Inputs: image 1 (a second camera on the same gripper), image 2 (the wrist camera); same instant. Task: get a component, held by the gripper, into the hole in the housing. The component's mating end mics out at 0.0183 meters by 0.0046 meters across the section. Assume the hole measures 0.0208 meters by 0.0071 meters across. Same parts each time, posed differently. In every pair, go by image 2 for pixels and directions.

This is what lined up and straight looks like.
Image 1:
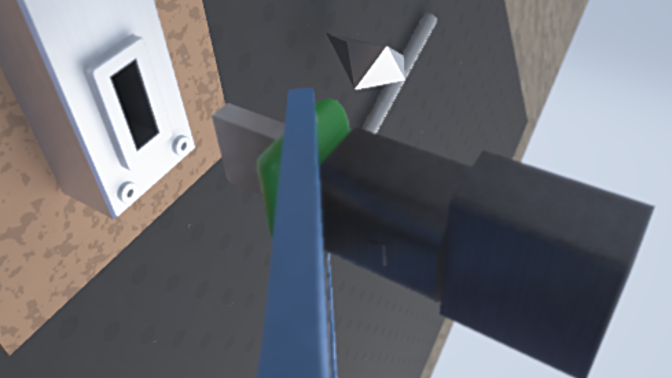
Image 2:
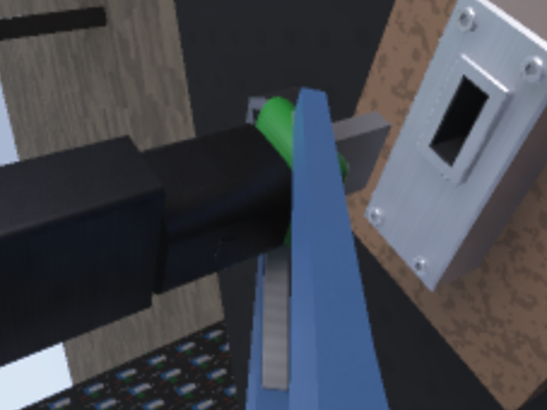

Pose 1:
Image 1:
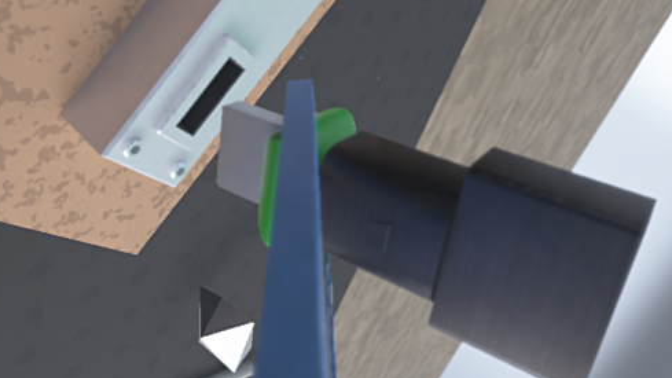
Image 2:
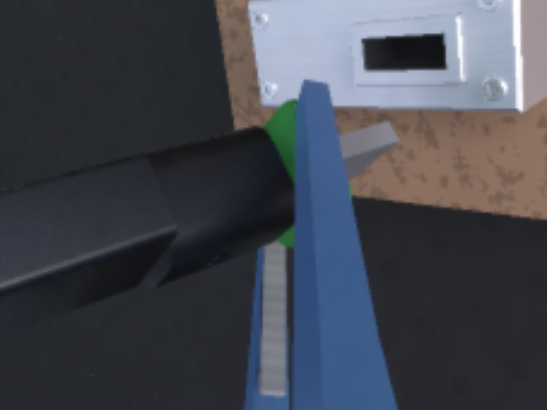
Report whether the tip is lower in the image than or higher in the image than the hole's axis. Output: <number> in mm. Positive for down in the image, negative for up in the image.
17
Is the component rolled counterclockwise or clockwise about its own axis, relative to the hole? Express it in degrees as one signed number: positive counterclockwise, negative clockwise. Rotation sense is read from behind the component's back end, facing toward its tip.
34
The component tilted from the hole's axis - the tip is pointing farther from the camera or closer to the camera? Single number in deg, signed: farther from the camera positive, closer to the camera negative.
-14
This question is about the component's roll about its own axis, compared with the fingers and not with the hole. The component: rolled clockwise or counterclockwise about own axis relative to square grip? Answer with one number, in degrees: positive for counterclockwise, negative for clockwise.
-22
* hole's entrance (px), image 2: (402, 53)

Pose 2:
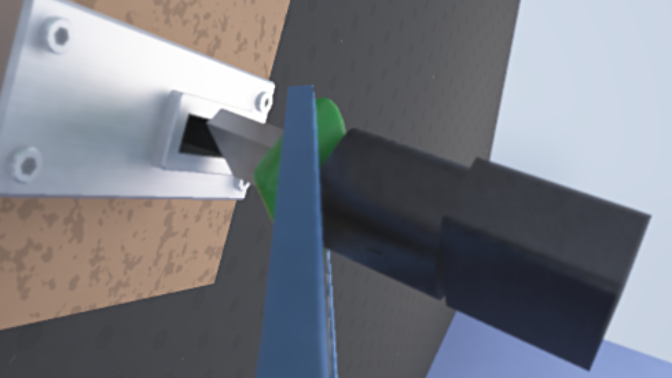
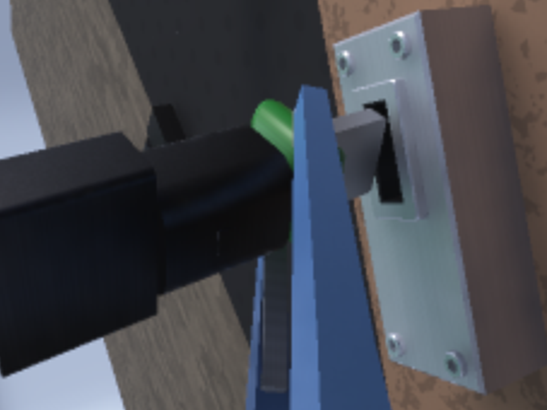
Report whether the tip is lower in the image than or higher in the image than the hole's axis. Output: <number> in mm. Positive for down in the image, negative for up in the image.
-1
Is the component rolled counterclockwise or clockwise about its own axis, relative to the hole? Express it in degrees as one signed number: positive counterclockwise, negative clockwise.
-34
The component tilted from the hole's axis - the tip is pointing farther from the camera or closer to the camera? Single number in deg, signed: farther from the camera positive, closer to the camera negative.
4
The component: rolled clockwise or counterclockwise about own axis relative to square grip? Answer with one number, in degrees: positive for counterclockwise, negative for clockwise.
11
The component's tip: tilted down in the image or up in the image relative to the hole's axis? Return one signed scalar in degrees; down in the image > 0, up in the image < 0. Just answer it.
-5
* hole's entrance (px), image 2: (382, 152)

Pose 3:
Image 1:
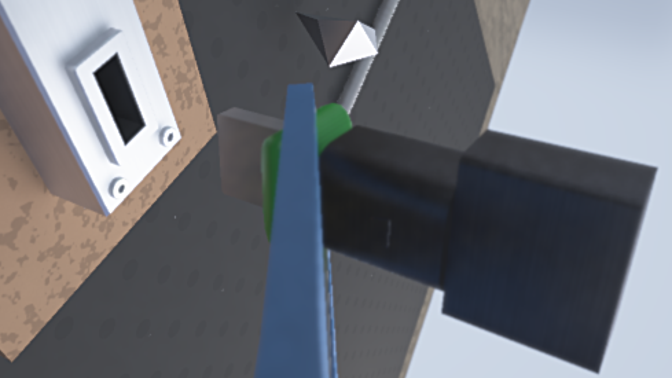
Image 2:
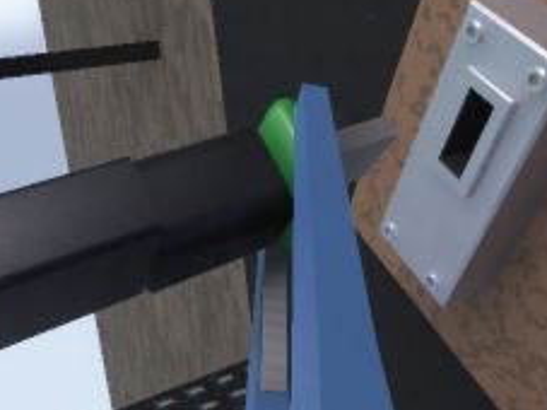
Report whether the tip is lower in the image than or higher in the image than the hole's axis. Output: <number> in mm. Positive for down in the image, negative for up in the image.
-2
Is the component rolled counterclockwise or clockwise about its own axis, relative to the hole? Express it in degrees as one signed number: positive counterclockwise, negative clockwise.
-19
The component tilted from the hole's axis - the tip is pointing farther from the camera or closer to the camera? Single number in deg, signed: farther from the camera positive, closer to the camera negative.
-1
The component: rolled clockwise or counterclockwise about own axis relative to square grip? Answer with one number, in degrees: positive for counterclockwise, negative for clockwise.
-17
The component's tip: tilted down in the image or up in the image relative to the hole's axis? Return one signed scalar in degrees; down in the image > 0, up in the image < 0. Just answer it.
-5
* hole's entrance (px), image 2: (464, 134)

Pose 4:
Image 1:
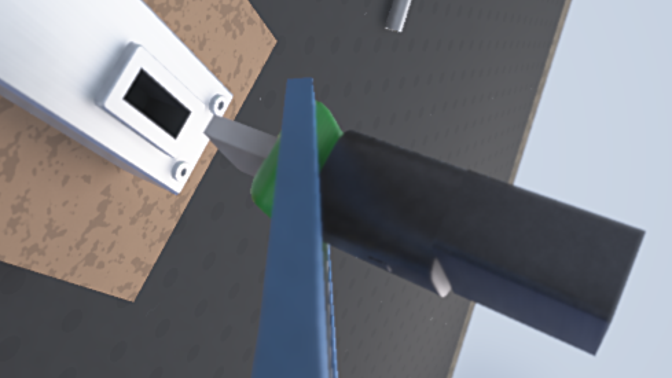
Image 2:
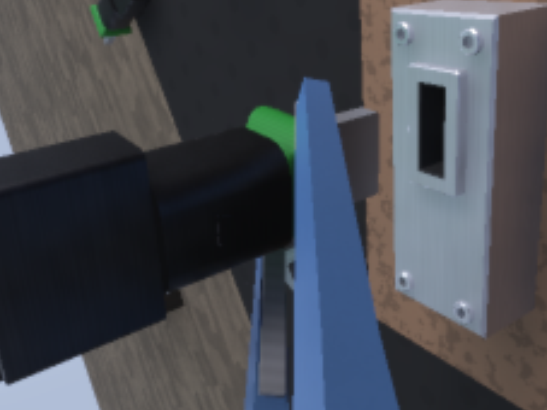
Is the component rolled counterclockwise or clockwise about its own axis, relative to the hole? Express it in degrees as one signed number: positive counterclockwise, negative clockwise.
-3
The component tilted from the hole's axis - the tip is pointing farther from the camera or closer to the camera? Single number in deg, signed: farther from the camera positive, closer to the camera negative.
0
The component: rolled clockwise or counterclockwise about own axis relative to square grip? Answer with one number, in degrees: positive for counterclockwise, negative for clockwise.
25
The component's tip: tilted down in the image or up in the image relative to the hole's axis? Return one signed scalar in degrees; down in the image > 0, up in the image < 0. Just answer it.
0
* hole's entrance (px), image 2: (431, 130)

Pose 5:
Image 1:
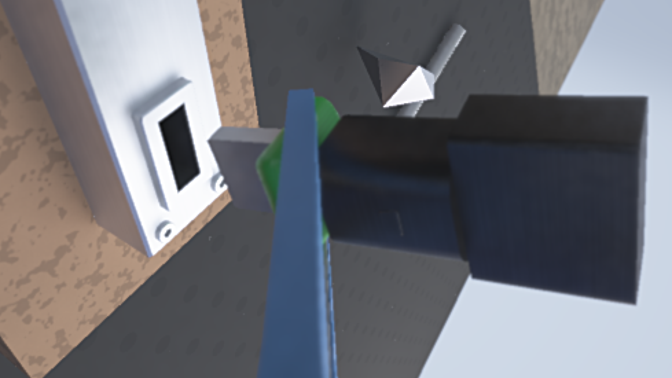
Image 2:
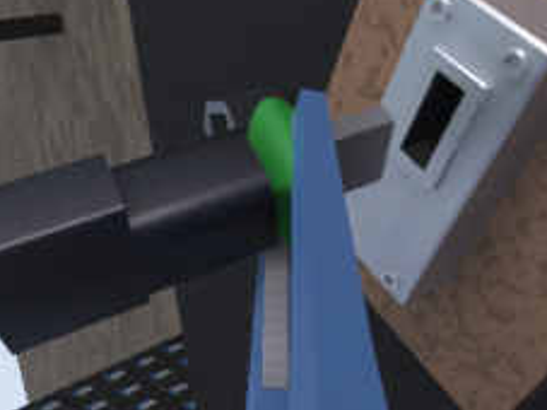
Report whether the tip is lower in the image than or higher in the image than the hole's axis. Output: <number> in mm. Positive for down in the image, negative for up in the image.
1
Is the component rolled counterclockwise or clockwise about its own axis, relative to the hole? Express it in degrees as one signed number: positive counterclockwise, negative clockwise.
-2
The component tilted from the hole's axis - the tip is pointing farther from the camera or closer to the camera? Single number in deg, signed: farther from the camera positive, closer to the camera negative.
-19
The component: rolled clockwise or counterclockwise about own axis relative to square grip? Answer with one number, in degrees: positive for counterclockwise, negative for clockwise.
-3
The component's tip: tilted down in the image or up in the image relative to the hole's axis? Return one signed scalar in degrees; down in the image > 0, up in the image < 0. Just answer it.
-1
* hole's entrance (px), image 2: (430, 122)
